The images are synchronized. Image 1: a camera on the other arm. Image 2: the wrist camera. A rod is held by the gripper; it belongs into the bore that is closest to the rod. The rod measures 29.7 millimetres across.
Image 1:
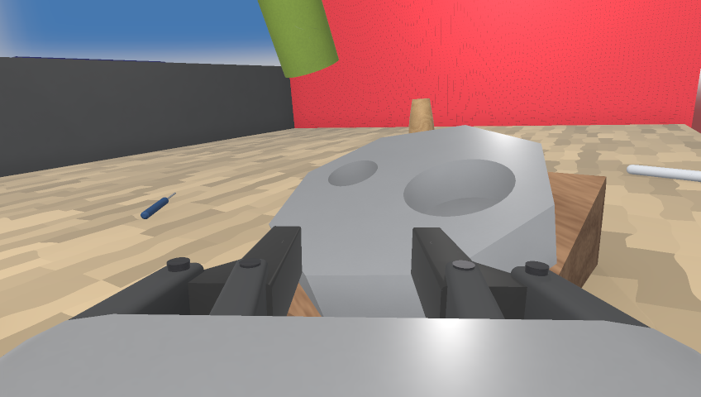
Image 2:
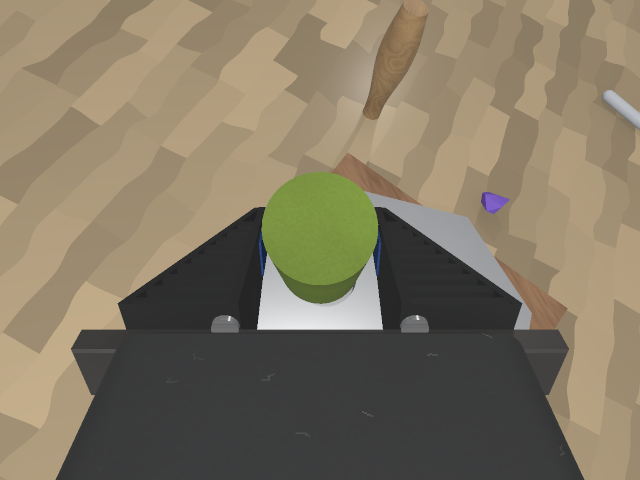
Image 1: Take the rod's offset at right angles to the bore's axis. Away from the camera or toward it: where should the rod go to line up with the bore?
Away from it
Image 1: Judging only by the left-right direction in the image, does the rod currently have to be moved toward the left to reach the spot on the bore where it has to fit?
No
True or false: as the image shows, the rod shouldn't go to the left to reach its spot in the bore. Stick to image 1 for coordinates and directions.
True
